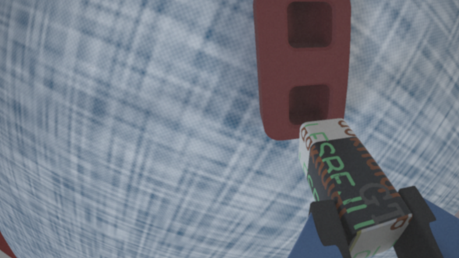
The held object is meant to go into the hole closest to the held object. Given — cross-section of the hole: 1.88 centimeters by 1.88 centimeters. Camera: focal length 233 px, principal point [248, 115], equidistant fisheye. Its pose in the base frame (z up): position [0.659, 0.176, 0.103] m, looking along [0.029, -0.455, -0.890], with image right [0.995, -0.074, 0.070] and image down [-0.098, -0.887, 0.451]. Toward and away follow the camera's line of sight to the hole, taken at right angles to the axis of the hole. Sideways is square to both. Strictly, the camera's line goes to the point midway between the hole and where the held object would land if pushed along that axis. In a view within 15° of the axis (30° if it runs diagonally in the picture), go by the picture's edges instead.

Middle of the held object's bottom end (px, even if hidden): [321, 139]
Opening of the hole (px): [310, 106]
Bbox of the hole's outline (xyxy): [289, 84, 331, 127]
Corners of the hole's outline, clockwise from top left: [289, 87], [331, 84], [328, 122], [289, 127]
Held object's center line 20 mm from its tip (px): [342, 178]
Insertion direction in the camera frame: [-0.07, -0.45, 0.89]
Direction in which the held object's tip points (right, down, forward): [-0.08, -0.49, 0.87]
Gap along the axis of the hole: 23.4 mm
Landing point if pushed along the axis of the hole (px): [303, 111]
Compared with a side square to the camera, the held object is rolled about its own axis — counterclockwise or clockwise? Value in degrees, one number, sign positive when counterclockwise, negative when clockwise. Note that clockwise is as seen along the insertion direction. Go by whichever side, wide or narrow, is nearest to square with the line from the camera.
-30
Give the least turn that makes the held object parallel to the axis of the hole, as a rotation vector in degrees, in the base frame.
[-2, 0, 0]
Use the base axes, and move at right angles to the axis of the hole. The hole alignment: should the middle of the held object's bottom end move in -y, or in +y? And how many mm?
+y, 2.0 mm
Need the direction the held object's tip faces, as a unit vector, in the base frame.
[-0.01, 0.04, -1.00]
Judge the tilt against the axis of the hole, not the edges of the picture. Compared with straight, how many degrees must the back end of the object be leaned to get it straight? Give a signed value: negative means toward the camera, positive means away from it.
-2°
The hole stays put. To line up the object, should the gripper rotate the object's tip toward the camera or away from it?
Rotate the tip 2° away from the camera.
